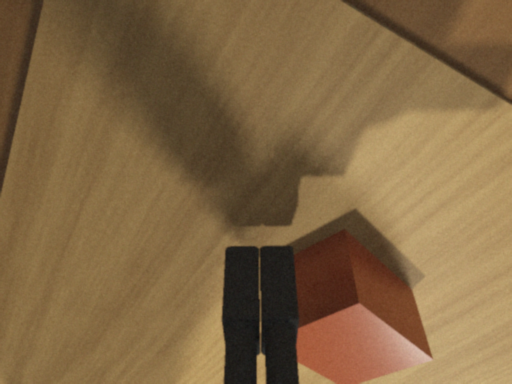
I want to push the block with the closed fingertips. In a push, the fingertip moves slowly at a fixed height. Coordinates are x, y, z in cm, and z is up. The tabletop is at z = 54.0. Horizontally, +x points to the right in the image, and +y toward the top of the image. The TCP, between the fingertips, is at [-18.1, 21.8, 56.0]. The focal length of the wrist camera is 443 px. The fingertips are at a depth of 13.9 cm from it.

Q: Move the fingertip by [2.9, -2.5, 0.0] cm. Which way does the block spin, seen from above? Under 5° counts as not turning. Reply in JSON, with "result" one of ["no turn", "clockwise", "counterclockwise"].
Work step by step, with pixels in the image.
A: The push goes from [259, 266] to [341, 309].
In the image, it goes mostly right.
The center of mass is at [344, 314]. Projected to the push's height, it's at [346, 326].
The push's line passes above the center of mass.
Pushing right, above the center of mass, turns it clockwise.
Answer: {"result": "clockwise"}

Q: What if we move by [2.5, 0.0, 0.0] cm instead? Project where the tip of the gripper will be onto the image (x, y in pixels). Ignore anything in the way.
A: [338, 266]

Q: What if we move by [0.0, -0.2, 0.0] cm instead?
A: [259, 270]
